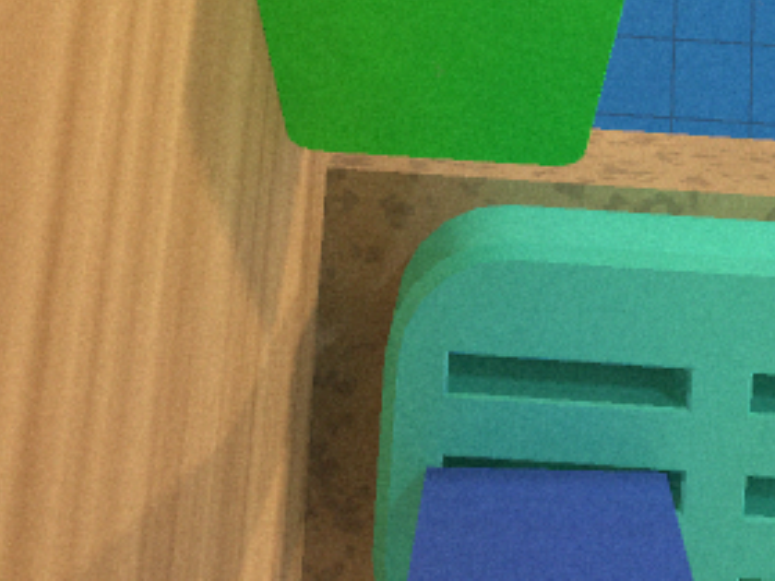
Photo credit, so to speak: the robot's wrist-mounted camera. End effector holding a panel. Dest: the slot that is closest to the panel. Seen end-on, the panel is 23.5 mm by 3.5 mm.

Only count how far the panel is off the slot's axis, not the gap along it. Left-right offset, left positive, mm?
2 mm
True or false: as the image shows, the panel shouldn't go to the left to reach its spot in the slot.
True
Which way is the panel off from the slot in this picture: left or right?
left
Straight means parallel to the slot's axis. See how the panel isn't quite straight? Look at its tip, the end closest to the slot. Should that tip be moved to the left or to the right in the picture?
Left
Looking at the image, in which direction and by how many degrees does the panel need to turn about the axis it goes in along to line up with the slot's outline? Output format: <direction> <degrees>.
clockwise 3.5
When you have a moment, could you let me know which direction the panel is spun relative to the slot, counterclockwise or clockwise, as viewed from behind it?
Counterclockwise
